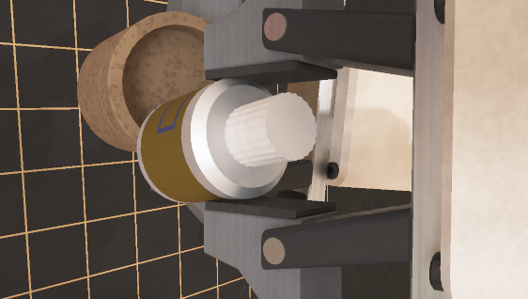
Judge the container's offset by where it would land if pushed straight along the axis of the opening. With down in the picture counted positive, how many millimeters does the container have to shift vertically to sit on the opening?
-15.4 mm
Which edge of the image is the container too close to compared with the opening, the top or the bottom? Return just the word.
bottom
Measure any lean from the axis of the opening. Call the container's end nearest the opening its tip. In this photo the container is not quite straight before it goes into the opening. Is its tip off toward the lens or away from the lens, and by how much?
Toward the lens, 7°
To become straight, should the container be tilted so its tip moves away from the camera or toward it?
It should be tilted so its tip moves away from the camera.
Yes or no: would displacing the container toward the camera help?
No
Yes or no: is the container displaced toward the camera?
Yes
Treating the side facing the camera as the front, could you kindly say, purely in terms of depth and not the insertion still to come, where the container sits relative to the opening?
In front of it
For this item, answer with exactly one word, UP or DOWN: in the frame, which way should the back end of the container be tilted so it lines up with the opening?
DOWN
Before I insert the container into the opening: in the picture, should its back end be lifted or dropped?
Dropped
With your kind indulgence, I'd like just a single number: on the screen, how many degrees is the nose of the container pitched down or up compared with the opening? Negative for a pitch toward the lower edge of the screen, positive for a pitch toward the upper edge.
-9°
